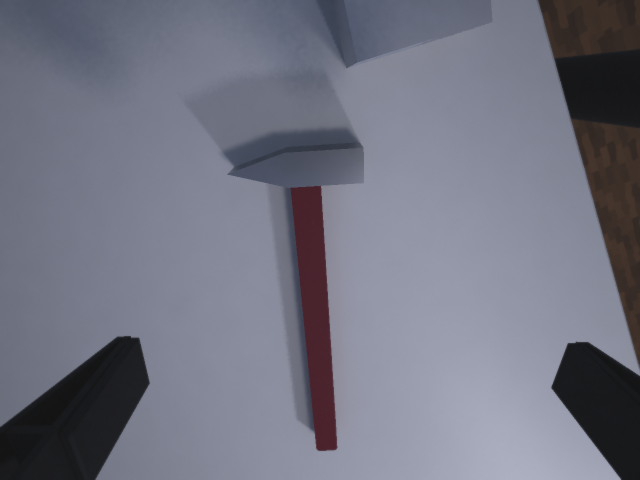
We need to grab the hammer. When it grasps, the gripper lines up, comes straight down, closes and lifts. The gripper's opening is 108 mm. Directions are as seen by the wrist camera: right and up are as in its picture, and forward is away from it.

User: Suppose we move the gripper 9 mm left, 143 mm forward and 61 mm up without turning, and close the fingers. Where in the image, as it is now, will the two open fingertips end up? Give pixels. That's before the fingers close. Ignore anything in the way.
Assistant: [238, 195] and [400, 198]

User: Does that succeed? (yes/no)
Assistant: yes
